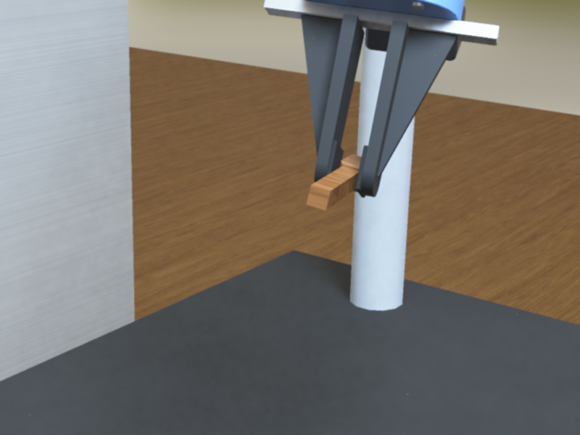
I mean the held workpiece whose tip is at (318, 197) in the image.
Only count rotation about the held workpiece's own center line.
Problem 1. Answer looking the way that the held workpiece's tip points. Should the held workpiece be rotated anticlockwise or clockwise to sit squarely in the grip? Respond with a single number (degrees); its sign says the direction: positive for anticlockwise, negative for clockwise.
-6
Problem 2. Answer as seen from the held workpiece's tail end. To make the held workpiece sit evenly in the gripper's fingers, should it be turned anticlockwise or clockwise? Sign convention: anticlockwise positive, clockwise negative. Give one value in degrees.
-6
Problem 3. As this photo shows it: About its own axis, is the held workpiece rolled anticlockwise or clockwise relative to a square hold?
Clockwise
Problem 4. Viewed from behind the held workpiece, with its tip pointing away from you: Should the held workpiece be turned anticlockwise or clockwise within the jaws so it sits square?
Clockwise
